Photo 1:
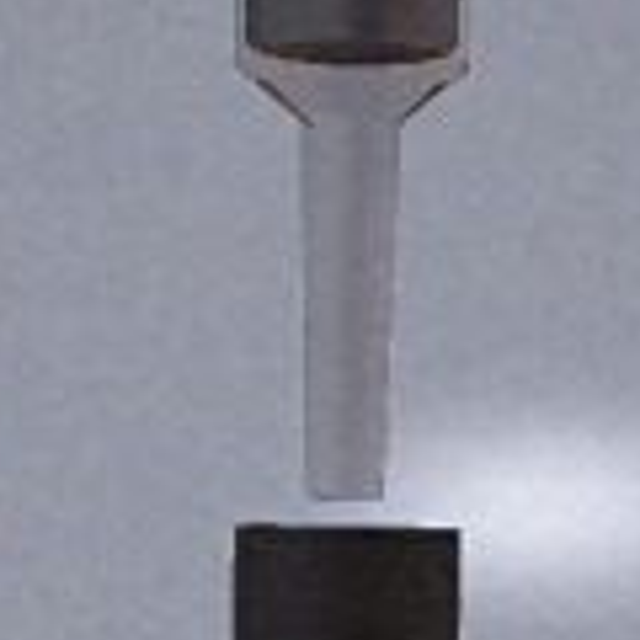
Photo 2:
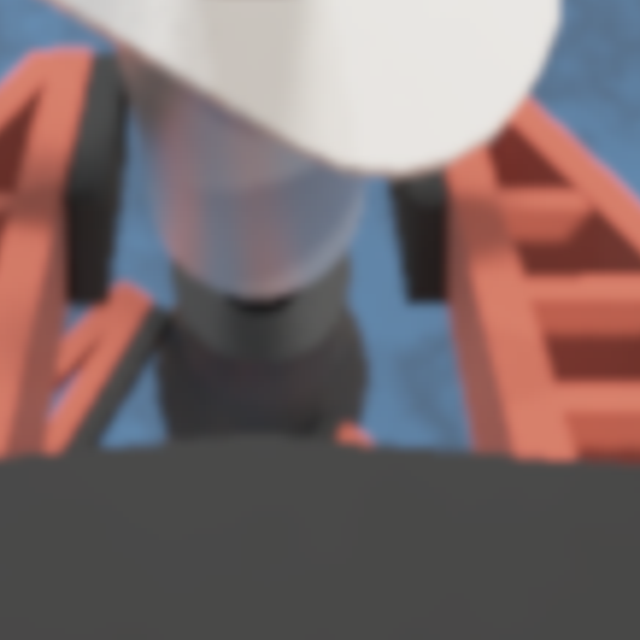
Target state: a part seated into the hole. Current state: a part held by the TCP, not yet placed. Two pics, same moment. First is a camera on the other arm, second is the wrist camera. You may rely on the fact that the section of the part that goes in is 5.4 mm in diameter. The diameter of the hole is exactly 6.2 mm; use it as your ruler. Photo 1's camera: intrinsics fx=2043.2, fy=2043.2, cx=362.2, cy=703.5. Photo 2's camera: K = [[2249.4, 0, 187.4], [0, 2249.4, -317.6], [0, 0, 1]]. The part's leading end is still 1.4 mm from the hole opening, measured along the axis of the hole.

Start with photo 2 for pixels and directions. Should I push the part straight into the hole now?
Yes. It's lined up and straight, so slide it straight in.
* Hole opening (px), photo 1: (348,526)
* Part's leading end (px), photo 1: (344,500)
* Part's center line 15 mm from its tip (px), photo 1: (349,223)
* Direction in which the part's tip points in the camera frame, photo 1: [-0.02, 0.99, 0.10]
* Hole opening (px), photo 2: (261,269)
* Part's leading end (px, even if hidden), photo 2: (257,264)
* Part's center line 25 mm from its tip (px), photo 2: (256,181)
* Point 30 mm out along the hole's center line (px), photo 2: (260,168)
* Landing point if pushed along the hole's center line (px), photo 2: (257,268)
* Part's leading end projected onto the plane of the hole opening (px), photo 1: (343,526)
